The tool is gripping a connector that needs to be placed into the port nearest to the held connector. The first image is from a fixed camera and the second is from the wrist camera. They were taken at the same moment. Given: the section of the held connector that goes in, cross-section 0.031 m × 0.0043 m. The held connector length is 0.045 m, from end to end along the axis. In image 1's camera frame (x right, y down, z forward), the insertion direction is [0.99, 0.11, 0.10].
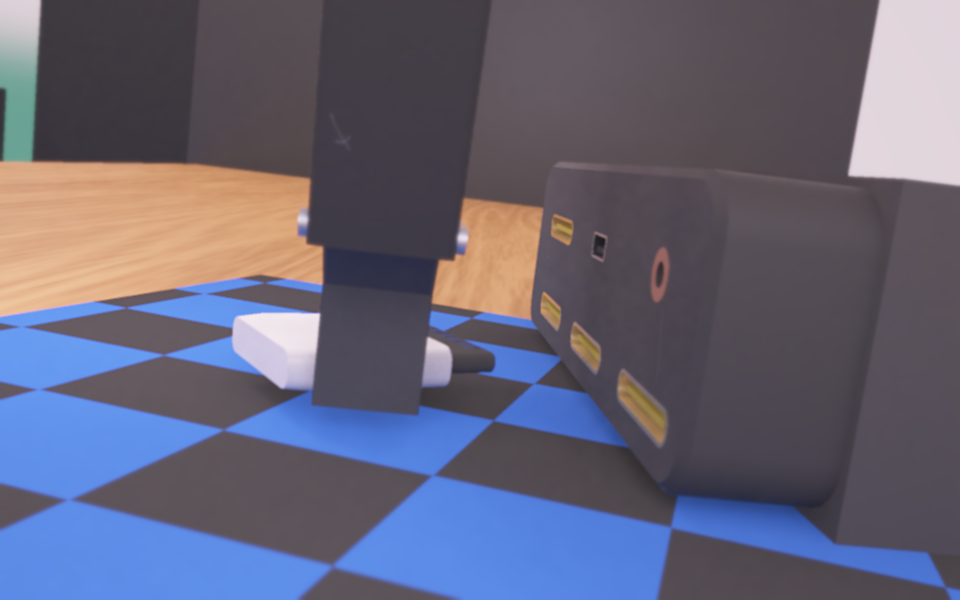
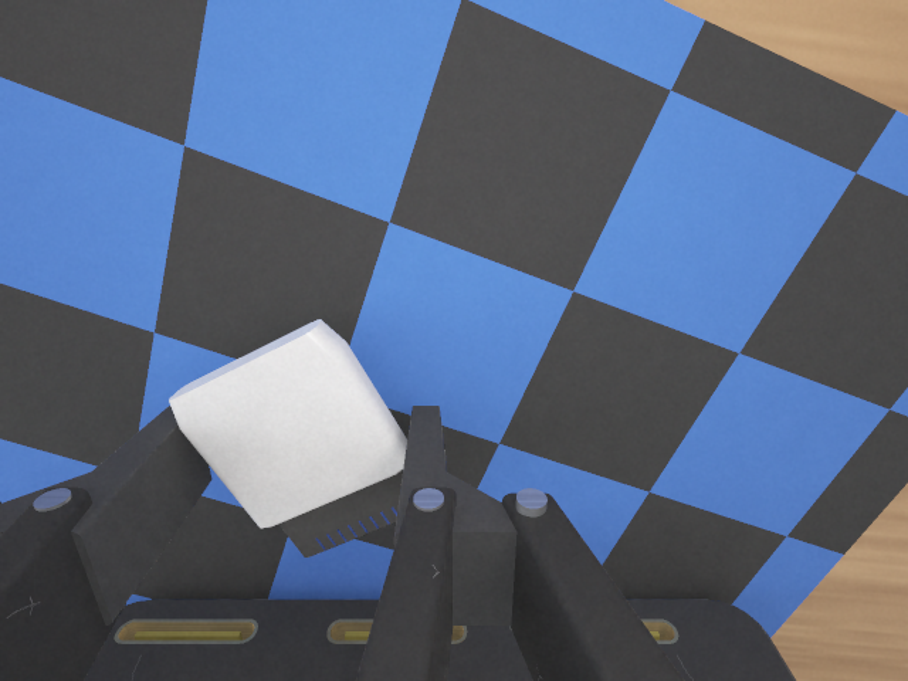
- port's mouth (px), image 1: (584, 346)
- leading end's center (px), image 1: (458, 347)
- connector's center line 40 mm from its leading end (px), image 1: (283, 349)
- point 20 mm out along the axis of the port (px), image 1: (498, 337)
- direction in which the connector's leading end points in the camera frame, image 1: [0.85, 0.01, 0.53]
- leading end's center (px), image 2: (364, 529)
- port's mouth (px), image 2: (397, 631)
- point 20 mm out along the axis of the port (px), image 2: (393, 568)
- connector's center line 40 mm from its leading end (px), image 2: (260, 382)
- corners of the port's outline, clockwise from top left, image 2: (333, 622), (462, 622), (463, 640), (329, 640)
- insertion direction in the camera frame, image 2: [0.00, 0.92, 0.39]
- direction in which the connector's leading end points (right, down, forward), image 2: [0.45, 0.83, 0.34]
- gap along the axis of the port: 29.3 mm
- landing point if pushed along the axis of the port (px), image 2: (373, 623)
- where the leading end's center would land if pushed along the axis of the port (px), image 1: (588, 360)
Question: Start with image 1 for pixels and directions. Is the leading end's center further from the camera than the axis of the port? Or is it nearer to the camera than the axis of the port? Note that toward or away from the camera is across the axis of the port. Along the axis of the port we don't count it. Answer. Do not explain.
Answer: nearer
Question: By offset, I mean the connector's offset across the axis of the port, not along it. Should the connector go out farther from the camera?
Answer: Yes
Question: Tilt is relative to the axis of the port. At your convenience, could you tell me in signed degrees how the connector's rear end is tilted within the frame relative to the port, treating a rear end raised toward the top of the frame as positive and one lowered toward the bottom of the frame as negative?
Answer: -6°
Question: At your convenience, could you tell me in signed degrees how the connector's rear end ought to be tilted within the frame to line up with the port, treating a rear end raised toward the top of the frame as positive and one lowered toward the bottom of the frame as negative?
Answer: +6°
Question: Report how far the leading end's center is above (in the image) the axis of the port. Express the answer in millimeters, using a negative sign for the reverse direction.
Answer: -3.1
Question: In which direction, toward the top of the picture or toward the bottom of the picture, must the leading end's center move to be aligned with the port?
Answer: up
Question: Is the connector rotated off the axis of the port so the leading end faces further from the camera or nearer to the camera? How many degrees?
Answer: further, 26 degrees
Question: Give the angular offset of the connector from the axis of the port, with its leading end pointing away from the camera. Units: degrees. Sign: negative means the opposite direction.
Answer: 26
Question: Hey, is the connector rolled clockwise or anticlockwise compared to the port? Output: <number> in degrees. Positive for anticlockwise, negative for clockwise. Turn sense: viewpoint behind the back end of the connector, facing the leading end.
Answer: 0
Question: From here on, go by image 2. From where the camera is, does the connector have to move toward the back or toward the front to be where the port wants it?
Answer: front
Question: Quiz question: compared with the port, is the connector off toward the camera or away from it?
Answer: Away from it
